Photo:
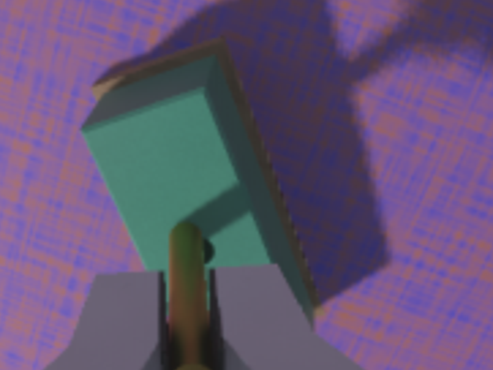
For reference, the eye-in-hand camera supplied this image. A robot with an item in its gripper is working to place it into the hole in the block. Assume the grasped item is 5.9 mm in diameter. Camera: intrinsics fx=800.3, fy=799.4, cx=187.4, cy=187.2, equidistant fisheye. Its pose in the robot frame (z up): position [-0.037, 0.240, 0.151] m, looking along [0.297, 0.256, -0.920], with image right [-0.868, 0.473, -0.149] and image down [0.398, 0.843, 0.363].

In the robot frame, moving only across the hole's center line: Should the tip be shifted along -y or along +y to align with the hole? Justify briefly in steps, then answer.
Move right ≈ 2.8 mm, along [-0.76, 0.65, -0.04]
Move to the far side ≈ 2.7 mm, along [0.65, 0.76, -0.07]
y: 2.8 × 0.65 + 2.7 × 0.76 = 3.9 mm
=> +y

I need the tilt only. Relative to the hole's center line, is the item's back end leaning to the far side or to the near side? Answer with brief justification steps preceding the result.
If it were straight, the item would be seen about 30° from end-on
It's seen about 25° from end-on
Its back end leans 30 - 25 = 5° to the near side, so its tip points to the far side
=> near side

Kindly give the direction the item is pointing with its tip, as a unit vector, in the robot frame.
[0.15, -0.08, -0.99]

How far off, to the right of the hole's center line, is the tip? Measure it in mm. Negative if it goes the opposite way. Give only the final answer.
-2.8

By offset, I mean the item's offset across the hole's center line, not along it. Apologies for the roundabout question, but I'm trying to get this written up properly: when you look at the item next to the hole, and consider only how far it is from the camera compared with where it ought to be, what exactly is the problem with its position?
It's too close to the camera

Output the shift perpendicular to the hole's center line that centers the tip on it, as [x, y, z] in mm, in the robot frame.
[-0.4, 3.8, -0.3]

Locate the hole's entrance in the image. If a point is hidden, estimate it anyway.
[198, 251]

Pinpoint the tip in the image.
[185, 236]

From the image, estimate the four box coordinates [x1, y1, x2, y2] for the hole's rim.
[181, 236, 214, 265]

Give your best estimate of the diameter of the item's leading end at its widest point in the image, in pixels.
33

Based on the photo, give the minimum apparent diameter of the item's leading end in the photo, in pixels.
30

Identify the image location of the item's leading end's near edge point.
[188, 222]

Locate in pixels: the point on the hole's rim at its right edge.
[214, 255]

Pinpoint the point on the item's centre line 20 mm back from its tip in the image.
[188, 290]

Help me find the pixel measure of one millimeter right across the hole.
5.5

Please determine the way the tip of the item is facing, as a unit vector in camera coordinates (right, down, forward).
[-0.02, -0.36, 0.93]

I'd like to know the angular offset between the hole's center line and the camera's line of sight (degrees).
31

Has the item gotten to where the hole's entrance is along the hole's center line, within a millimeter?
yes

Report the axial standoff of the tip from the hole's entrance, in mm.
0.6

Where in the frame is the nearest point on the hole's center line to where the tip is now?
[197, 252]

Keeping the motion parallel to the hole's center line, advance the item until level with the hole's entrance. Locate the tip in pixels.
[186, 235]
